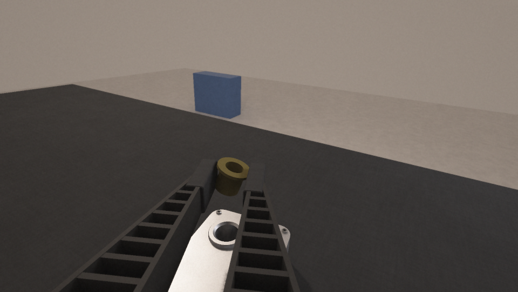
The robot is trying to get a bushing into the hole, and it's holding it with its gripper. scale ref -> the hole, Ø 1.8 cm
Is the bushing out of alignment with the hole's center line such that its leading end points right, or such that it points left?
left
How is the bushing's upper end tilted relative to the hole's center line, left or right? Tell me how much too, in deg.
18° right
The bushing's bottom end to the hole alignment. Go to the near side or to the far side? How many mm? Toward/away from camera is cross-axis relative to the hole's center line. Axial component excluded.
0.3 mm to the near side
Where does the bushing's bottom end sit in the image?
(226, 187)
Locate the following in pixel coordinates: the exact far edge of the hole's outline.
(227, 222)
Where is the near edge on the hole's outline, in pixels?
(227, 239)
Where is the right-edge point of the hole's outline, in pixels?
(239, 230)
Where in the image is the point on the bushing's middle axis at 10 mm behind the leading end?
(231, 176)
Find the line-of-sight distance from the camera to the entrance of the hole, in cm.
20.4 cm
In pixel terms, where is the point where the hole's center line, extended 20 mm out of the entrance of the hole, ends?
(226, 209)
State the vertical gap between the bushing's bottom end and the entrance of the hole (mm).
38.4
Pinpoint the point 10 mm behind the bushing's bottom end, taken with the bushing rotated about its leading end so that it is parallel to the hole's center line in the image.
(226, 175)
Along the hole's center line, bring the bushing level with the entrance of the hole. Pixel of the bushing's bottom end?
(227, 230)
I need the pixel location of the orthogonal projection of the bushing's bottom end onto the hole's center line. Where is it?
(226, 188)
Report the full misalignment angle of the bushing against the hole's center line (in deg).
18
